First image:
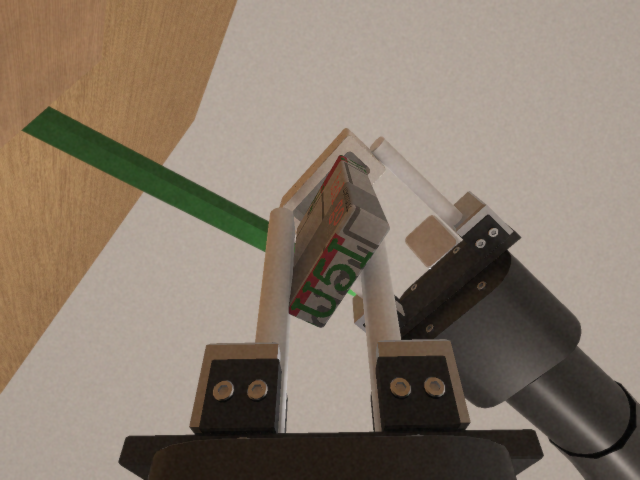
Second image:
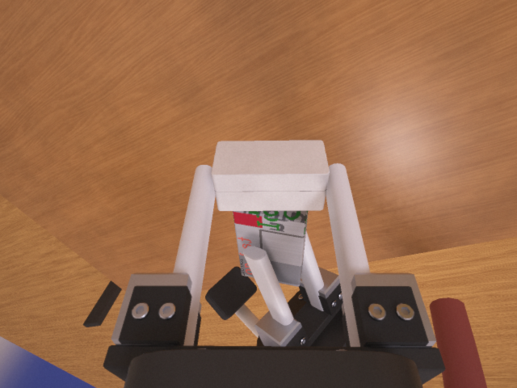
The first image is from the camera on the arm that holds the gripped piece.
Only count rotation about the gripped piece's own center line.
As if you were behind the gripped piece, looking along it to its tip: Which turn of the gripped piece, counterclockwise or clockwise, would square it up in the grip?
Counterclockwise
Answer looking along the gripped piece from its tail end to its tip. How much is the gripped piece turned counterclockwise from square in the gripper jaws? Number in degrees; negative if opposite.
-30
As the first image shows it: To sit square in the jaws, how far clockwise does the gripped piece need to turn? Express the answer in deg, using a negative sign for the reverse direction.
-30
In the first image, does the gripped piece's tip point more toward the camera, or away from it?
Away
